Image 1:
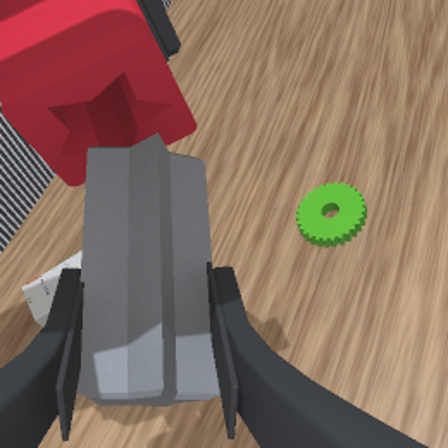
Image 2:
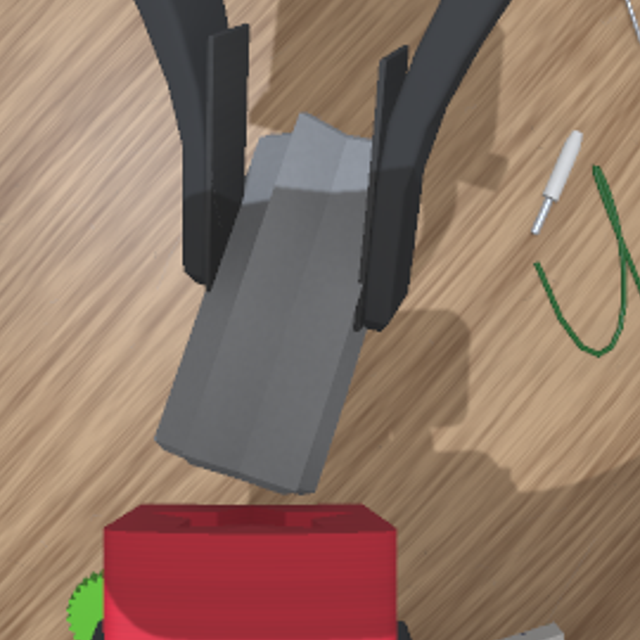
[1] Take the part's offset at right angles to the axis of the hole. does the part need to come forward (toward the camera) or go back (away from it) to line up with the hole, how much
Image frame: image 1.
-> forward, 8.9 mm

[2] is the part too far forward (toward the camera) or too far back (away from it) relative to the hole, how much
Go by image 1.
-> too far back, 8.9 mm

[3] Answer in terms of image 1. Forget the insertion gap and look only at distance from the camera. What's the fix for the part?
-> Move it toward the camera.

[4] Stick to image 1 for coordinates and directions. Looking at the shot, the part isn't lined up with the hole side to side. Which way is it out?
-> Right

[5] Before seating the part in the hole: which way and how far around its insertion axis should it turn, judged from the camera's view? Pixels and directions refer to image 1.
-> clockwise 4°

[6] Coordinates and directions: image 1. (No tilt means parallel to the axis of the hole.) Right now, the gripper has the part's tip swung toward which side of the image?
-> Right

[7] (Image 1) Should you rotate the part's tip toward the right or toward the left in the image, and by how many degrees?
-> Toward the left, 18°

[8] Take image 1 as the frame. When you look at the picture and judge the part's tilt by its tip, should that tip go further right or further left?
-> The tip should go further left.

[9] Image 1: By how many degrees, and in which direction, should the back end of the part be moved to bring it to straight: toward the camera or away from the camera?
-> 4°, toward the camera

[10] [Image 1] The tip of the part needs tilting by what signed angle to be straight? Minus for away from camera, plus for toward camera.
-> -4°
